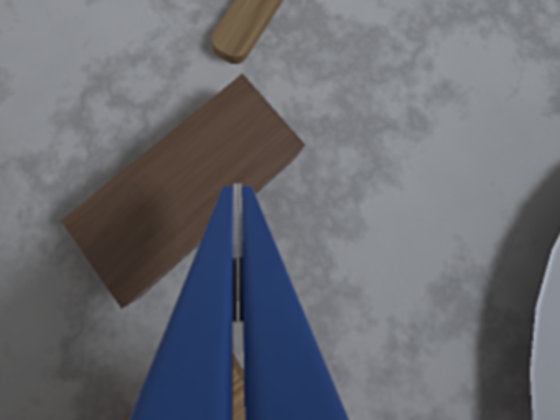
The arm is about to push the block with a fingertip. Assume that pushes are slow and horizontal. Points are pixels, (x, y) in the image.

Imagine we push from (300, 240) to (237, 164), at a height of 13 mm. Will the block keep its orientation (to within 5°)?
No
